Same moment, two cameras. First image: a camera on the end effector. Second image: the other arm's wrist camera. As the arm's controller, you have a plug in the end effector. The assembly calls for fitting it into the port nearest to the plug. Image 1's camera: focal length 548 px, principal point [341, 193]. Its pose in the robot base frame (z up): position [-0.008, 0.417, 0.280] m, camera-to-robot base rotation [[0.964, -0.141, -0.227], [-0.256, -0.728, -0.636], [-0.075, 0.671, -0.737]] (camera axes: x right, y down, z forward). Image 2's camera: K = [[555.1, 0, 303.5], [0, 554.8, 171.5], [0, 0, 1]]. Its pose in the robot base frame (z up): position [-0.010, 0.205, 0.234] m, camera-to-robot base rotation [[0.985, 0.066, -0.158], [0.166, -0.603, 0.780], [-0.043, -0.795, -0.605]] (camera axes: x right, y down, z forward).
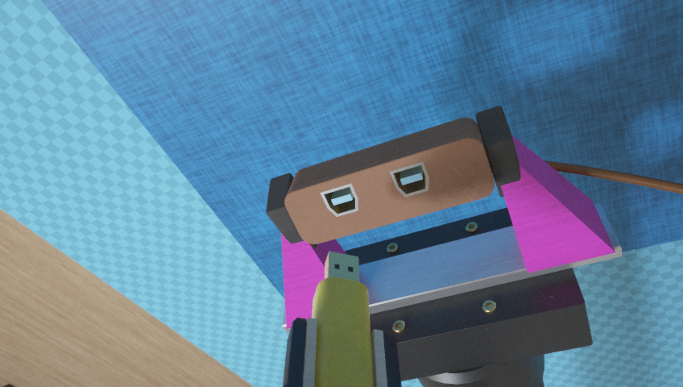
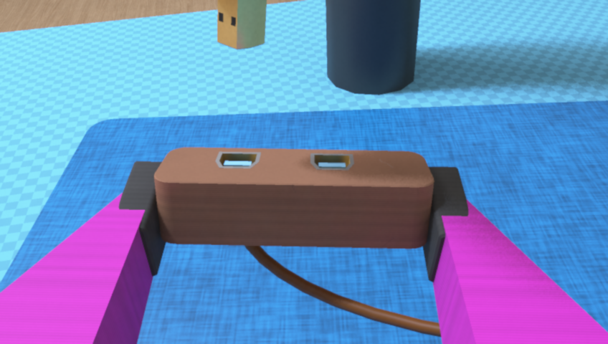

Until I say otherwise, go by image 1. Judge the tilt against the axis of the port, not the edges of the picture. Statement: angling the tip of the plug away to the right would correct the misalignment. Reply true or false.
true
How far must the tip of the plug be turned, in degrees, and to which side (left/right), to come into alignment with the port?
7 degrees, right
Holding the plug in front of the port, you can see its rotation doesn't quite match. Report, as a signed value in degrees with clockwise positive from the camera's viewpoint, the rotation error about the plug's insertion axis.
+37 degrees
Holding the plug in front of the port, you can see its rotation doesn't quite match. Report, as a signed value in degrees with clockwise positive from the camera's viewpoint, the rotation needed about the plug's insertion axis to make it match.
-37 degrees
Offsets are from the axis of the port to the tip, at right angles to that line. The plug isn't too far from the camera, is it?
Yes, it is.
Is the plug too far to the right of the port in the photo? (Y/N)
Y
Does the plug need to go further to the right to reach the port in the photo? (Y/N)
N
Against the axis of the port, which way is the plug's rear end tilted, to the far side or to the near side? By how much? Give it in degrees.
3 deg to the far side
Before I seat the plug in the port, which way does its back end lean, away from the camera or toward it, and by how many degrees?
Away from the camera, by 3 degrees.
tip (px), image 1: [340, 263]
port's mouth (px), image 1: [341, 201]
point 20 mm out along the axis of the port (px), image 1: [333, 237]
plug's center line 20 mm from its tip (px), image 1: [340, 320]
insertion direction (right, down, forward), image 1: [0.12, -0.49, 0.87]
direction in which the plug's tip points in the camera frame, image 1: [0.00, -0.56, 0.83]
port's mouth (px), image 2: [237, 160]
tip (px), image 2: [239, 42]
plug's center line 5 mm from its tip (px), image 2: [239, 19]
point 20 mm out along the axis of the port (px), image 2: [234, 78]
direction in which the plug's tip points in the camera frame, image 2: [-0.08, 0.85, 0.52]
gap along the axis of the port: 28.6 mm
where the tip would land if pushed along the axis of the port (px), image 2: [243, 165]
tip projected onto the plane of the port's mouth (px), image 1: [351, 208]
